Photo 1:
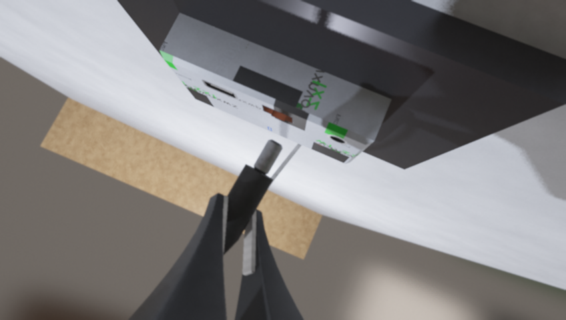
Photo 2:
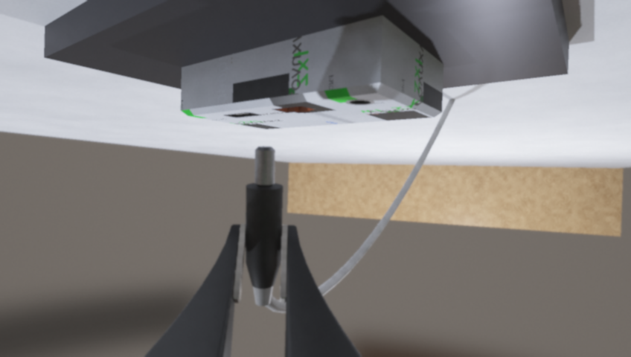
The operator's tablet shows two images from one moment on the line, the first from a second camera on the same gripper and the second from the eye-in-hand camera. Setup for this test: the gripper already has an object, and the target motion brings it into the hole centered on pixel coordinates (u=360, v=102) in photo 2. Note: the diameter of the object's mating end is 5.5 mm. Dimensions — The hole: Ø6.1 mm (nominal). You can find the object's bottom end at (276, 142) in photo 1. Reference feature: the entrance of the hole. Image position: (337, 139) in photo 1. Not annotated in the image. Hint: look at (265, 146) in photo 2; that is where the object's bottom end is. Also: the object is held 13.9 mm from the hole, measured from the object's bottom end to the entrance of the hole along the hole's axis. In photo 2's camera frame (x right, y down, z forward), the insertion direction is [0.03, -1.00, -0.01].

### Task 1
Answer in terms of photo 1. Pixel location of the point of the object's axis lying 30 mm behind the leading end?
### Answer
(229, 223)
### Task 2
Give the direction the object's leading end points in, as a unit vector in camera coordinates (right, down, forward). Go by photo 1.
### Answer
[0.50, -0.87, 0.00]
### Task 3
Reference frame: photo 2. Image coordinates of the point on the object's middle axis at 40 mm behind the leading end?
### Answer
(263, 282)
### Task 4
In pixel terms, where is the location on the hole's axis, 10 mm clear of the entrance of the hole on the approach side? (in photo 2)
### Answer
(359, 137)
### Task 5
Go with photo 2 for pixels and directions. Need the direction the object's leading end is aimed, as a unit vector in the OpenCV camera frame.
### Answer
[0.04, -0.98, -0.18]
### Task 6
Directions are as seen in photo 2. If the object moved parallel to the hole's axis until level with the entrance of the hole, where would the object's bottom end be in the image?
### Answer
(266, 96)
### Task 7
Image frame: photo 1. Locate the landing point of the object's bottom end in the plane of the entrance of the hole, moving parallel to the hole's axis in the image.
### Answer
(294, 104)
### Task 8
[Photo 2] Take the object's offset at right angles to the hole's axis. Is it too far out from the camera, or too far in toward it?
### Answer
Too far in toward the camera, 4.4 mm.
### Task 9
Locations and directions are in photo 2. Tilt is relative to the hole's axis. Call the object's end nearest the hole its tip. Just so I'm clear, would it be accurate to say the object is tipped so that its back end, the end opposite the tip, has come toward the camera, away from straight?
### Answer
No
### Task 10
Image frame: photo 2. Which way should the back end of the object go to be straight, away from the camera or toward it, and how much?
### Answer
Toward the camera, 10 degrees.
